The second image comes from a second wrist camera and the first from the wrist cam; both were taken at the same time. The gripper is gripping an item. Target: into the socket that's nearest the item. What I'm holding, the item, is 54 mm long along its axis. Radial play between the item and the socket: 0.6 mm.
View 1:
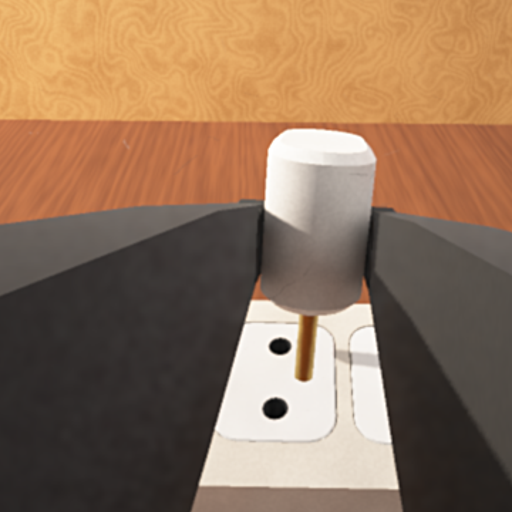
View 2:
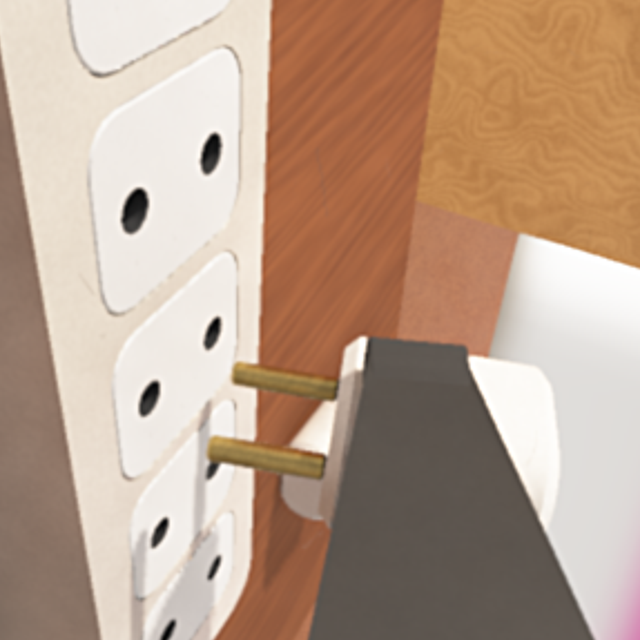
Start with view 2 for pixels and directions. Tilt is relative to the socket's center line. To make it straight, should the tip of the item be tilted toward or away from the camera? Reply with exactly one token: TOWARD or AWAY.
AWAY
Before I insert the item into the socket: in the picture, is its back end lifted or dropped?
Lifted
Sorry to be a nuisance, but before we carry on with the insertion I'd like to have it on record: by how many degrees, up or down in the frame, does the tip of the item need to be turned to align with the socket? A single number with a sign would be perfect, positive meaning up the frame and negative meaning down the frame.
+12°
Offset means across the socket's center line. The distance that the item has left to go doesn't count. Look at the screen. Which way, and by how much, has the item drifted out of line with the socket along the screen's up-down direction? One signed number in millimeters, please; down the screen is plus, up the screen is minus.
+4 mm
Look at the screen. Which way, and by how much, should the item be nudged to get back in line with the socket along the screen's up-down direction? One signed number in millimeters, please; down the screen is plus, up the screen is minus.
-4 mm
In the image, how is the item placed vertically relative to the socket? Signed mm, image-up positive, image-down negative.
-4 mm
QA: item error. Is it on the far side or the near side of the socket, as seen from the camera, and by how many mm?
Far side, 5 mm
